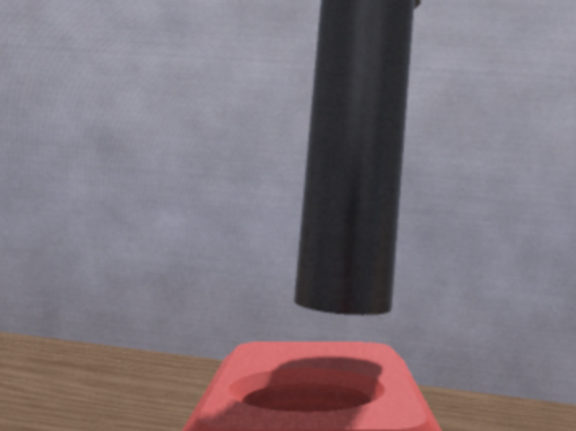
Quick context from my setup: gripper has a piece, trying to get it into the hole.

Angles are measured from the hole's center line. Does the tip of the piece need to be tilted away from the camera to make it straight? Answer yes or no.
no
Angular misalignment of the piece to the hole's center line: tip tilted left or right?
Left
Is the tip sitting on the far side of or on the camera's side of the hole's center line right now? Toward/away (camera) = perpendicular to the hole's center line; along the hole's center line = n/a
Far side
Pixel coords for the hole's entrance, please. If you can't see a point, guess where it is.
(307, 387)
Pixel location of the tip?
(342, 304)
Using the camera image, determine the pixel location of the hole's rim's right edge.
(372, 388)
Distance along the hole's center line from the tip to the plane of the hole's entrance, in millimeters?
7.7 mm
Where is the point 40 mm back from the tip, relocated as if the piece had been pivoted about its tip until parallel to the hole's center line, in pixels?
(346, 37)
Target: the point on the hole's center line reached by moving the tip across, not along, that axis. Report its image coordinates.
(308, 322)
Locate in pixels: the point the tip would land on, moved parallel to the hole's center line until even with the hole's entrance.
(342, 359)
